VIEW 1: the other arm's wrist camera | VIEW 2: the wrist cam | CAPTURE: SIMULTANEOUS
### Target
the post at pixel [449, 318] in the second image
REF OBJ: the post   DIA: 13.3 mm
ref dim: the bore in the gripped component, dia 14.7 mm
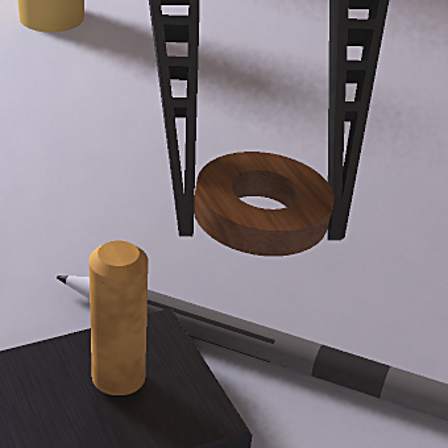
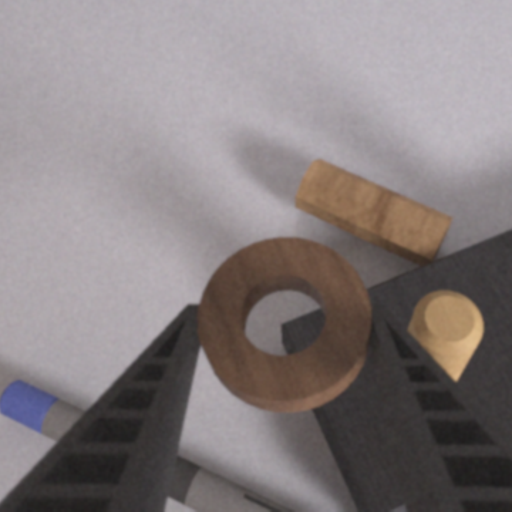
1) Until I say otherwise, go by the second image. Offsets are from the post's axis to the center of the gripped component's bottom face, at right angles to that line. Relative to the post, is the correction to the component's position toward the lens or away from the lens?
Away from the lens

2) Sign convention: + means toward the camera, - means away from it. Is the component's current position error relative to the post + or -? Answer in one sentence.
The error is +.

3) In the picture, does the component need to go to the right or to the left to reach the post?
It needs to go to the right.

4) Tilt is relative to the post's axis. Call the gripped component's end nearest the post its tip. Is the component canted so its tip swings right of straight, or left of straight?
Right

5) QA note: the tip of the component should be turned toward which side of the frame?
Left
